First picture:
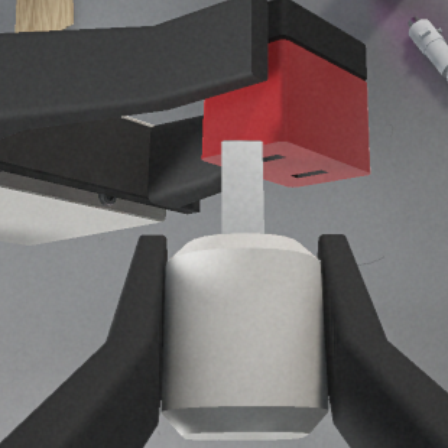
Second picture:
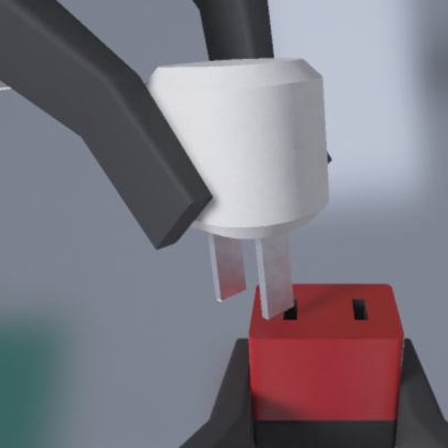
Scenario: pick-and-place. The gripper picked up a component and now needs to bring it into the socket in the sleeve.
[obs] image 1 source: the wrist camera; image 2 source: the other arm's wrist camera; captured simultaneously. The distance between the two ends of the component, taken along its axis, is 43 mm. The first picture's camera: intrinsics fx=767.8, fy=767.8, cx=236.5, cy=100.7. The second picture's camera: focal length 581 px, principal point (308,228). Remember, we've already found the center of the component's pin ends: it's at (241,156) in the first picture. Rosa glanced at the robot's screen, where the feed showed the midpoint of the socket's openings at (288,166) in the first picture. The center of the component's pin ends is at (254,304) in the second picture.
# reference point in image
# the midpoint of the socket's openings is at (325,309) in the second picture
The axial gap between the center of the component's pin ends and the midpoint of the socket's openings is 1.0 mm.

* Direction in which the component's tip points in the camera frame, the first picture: [-0.01, -0.90, 0.44]
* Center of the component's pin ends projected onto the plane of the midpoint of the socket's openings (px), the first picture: (241,150)
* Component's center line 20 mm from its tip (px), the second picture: (243,199)
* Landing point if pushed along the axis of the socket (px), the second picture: (254,308)
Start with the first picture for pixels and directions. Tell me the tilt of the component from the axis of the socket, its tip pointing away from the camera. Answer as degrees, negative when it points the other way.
6
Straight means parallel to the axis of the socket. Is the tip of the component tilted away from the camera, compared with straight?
Yes
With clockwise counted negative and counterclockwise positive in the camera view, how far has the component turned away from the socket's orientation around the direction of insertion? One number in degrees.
-42°
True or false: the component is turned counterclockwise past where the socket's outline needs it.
False
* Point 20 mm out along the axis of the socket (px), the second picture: (326,208)
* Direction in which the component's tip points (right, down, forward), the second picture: [0.06, 0.95, 0.32]
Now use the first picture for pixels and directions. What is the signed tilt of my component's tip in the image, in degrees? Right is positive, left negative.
-2°
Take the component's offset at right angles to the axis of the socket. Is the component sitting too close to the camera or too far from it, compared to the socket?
Too close
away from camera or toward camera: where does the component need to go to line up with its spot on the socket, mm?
away from camera, 10.2 mm
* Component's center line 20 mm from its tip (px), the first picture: (242,276)
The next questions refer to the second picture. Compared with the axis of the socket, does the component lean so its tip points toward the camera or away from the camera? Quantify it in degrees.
Toward, 6°
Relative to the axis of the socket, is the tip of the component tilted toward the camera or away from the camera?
Toward
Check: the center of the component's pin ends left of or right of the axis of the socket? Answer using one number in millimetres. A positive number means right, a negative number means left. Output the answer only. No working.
-13.0
